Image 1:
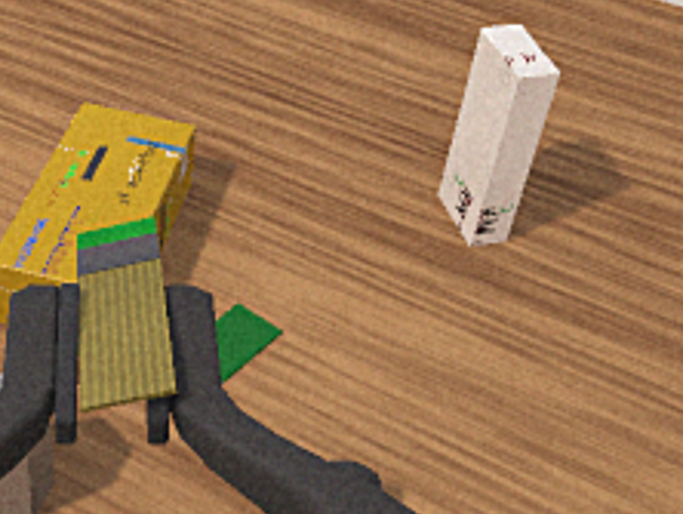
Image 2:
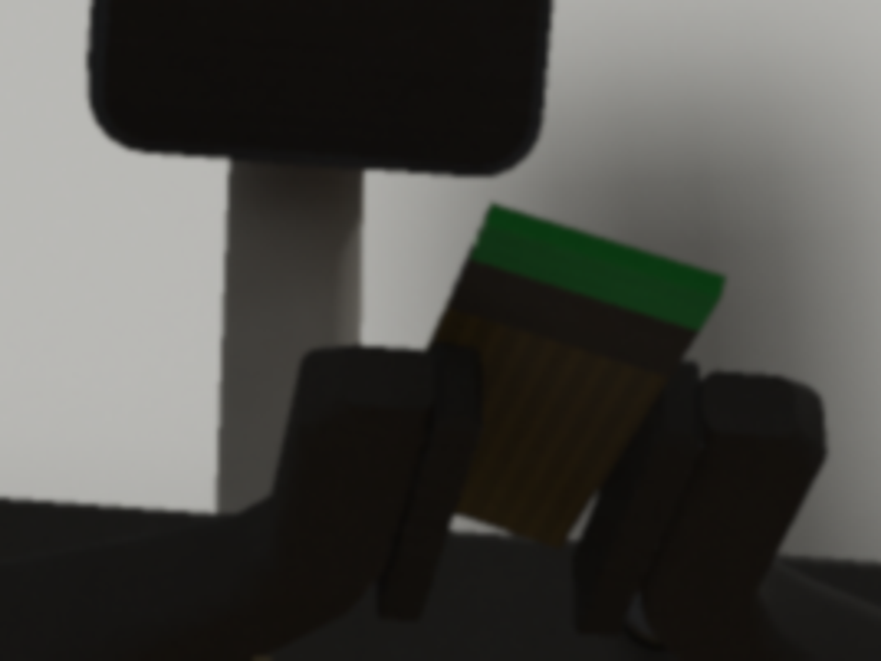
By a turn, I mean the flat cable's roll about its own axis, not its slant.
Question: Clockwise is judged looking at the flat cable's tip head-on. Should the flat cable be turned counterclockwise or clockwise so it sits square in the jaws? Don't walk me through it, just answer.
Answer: Counterclockwise
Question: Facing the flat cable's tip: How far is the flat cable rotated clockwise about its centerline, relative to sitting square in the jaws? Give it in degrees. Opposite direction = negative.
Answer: 14
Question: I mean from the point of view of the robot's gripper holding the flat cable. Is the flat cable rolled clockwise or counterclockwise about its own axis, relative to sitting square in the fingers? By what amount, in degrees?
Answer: Counterclockwise, 14 degrees
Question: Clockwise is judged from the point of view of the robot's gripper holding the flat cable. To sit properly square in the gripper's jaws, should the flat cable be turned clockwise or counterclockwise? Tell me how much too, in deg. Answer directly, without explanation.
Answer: Clockwise, 14 degrees
